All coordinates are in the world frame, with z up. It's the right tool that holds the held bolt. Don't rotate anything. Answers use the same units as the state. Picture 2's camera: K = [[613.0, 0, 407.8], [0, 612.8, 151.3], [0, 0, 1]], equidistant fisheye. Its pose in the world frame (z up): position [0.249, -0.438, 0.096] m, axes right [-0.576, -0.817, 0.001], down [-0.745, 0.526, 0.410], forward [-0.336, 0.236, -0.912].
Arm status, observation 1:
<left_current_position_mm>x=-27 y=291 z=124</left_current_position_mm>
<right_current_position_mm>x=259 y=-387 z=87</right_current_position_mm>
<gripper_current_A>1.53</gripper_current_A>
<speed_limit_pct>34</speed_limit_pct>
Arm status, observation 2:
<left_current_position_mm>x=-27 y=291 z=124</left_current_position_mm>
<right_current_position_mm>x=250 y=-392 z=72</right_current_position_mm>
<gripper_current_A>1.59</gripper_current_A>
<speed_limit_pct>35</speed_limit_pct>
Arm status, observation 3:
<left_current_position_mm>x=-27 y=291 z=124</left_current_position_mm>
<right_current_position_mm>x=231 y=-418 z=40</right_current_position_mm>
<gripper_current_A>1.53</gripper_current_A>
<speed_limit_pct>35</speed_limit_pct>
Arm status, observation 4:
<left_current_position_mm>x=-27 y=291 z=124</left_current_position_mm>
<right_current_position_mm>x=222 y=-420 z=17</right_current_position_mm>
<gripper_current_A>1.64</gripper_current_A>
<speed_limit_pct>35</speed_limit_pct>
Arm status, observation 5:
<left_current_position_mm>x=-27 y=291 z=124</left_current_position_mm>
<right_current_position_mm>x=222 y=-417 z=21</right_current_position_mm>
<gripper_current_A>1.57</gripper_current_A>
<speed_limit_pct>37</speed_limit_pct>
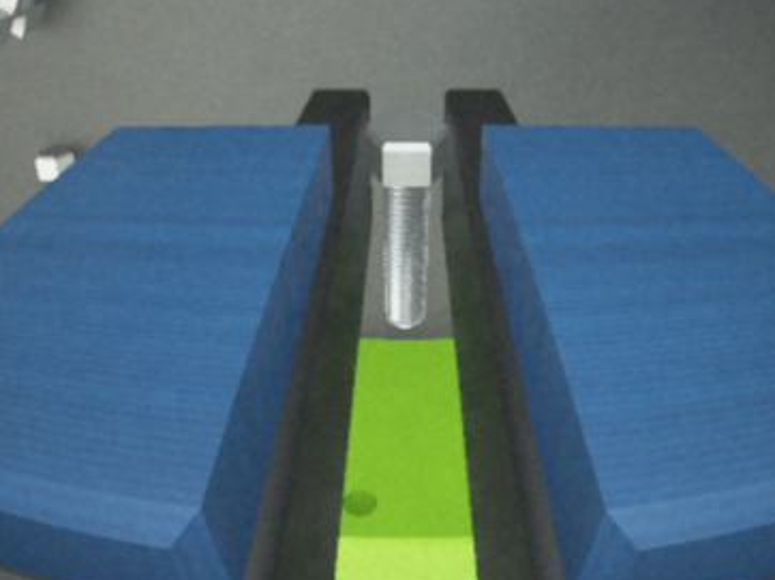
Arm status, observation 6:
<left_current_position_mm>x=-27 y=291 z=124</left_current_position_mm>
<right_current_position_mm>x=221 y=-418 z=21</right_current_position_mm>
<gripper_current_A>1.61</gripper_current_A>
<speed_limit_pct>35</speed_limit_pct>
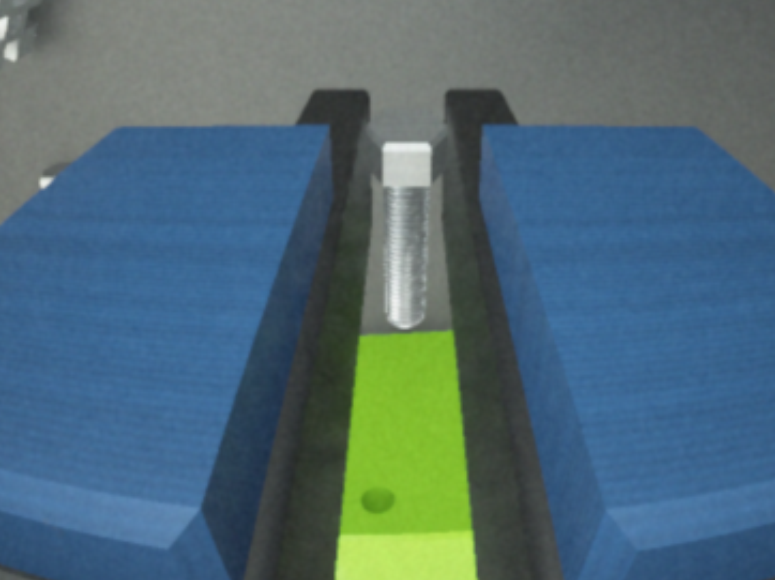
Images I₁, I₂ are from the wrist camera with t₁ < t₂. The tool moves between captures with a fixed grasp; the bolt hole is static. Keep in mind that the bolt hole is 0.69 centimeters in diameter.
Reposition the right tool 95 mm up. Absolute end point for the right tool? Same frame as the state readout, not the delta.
x=221 y=-418 z=116
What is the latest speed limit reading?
35%
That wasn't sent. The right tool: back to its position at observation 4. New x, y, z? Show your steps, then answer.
Now at x=221 y=-418 z=21
Move by x=1 y=-2 z=-4
x: 221 + 1 = 222
y: -418 - 2 = -420
z: 21 - 4 = 17
So: x=222 y=-420 z=17
